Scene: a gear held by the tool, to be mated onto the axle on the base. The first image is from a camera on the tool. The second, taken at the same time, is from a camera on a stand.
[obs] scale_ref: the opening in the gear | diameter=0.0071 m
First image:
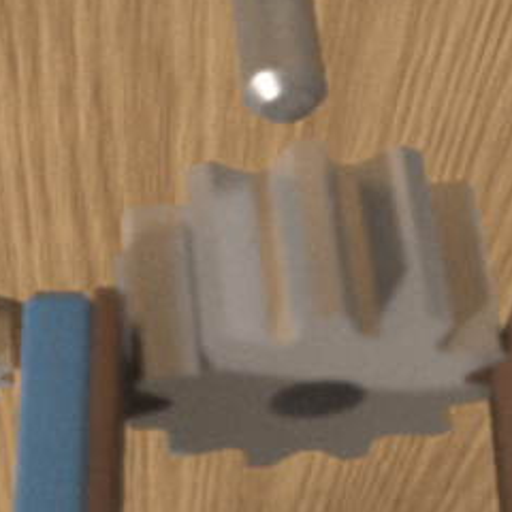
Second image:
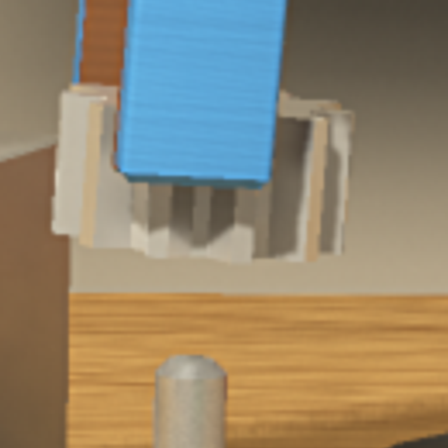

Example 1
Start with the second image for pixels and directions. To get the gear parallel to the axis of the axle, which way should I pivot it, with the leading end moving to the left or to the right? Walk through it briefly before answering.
Leading end at [196, 239]
10 mm back along its center line: [204, 134]
If it were straight, that would be at [198, 134]
The difference has a component of 5.6 px to the right
At about 10.66 px/mm, that's 5.6 / 10.66 = 0.5 mm
Its back end leans asin(0.5 / 10) = 3° that way, so its leading end points to the left
So: right

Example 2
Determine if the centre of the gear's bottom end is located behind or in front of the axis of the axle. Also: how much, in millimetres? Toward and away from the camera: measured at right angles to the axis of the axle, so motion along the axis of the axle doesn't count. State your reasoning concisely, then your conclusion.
The second image: leading end at [196, 239], axle at [191, 359]
The first image: leading end at [295, 236], axle at [286, 108]
Let g be the gap along the axis, d the offset away from the second image's camera, and s the offset to the right in the second image
s ≈ 0.3 mm
In the second image it looks 11.3 mm out along the axis: 0.98 g + 0.19 d = 11.3
In the first image it looks -0.8 mm across the axis (right is positive): 0.96 d - 0.28 s = -0.8
Solving: g = 11.7 mm, d = -0.7 mm
So: in front, 0.7 mm

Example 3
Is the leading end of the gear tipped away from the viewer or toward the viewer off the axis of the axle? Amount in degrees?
toward, 1°
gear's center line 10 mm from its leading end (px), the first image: [311, 357]
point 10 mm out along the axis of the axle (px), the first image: [302, 215]
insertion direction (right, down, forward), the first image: [-0.09, -0.86, 0.50]
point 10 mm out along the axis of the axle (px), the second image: [193, 255]
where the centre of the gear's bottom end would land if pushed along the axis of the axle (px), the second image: [194, 360]
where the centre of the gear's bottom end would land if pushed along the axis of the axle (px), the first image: [277, 110]

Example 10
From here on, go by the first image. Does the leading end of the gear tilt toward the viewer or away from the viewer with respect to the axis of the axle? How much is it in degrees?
toward, 3°
